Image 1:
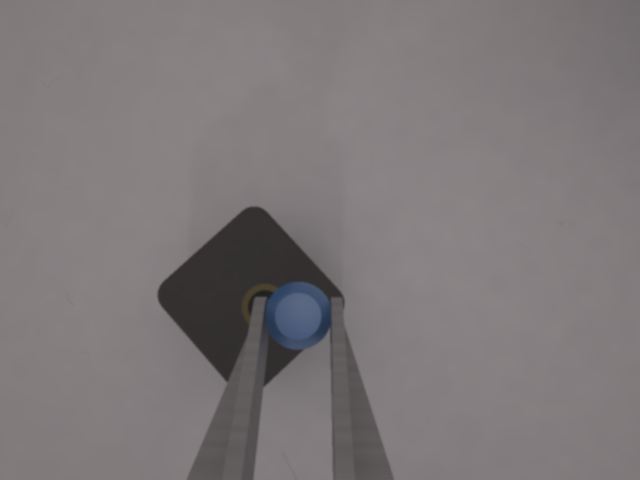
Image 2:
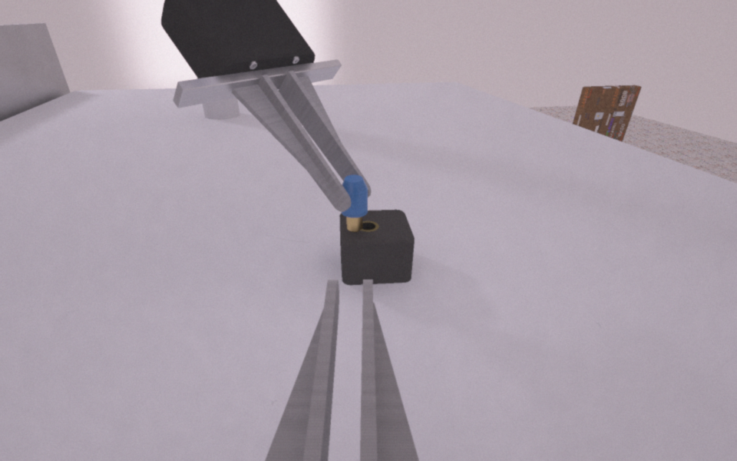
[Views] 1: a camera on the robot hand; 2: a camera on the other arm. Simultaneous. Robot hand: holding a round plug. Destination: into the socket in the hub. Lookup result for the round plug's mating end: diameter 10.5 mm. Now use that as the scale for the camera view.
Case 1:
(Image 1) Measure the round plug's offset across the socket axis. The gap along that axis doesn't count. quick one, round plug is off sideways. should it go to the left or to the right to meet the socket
to the left
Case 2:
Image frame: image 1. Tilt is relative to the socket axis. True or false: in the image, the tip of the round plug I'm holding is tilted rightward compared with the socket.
False
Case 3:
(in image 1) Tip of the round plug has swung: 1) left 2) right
1
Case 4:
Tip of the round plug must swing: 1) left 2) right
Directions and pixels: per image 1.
2
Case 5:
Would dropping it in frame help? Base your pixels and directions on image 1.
No
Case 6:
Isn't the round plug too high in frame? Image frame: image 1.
No
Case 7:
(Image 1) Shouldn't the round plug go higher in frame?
Yes
